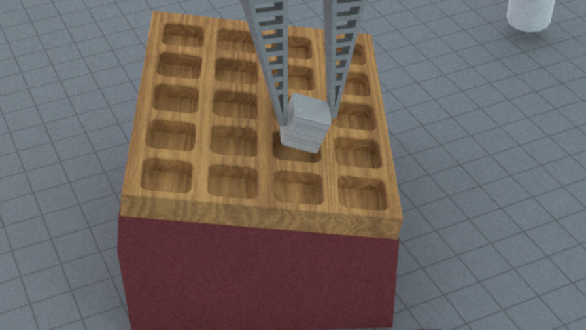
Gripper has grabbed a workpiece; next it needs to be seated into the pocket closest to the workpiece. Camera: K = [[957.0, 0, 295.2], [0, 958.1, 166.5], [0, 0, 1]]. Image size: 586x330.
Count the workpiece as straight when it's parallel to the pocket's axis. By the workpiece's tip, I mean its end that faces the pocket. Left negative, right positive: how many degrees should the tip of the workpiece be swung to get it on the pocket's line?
12°

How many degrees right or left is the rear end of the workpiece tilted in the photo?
12° right.

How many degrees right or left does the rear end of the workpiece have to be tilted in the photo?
12° left.

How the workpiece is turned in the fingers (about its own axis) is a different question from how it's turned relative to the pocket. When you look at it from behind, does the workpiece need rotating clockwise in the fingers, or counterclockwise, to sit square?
counterclockwise

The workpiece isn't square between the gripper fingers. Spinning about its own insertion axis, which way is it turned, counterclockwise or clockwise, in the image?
clockwise
